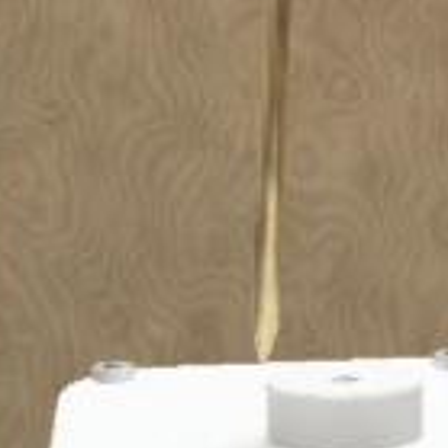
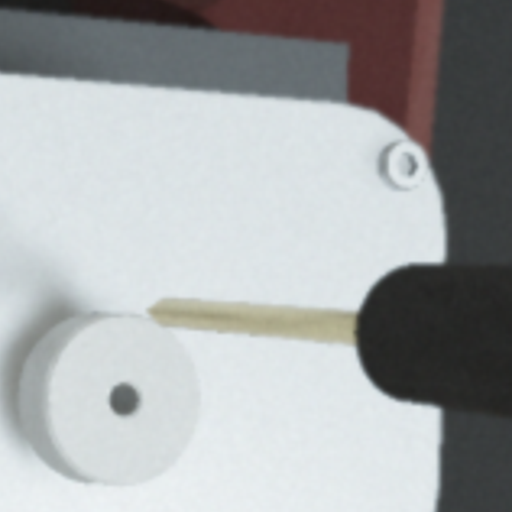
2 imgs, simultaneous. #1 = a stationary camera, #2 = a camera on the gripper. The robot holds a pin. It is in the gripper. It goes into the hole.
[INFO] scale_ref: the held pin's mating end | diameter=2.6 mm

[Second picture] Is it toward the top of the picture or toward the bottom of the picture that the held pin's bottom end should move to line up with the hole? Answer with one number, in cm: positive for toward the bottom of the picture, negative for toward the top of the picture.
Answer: 0.76
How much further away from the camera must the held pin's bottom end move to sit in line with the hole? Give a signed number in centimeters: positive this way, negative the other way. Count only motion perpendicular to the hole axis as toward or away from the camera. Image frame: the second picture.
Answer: -0.17
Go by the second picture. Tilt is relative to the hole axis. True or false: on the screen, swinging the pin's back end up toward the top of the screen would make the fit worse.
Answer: False
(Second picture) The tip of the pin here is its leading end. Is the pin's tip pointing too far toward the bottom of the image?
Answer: No
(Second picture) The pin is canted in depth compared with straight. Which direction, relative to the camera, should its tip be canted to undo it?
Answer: Toward the camera
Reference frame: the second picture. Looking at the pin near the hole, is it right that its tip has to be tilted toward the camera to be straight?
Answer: Yes
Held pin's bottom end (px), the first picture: (262, 366)
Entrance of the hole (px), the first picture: (344, 378)
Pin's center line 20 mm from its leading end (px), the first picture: (271, 162)
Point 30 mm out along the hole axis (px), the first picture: (336, 69)
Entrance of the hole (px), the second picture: (125, 399)
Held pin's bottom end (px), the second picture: (147, 310)
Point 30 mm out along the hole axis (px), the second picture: (312, 403)
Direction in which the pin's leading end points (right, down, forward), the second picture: [-0.31, -0.08, 0.95]
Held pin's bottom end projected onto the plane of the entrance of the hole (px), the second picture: (140, 311)
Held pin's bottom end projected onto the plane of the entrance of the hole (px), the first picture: (263, 379)
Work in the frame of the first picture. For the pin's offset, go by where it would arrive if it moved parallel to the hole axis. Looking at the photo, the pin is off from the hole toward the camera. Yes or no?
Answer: No
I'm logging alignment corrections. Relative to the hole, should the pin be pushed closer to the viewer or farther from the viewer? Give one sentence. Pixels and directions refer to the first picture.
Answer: It should be pushed closer to the viewer.
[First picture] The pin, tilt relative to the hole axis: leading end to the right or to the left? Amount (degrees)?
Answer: 4 degrees left
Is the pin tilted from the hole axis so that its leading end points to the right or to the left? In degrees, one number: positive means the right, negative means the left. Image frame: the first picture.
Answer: -4
